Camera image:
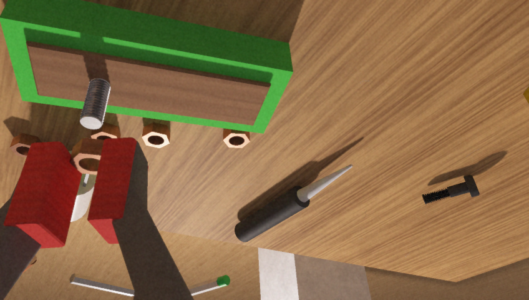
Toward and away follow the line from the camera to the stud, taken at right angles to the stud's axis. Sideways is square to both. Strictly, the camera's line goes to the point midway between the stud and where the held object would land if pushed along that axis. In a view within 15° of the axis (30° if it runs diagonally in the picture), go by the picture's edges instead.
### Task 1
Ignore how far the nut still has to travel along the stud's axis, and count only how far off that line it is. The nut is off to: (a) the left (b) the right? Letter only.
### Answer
b

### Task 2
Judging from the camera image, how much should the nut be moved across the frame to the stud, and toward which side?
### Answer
3.5 mm toward the left
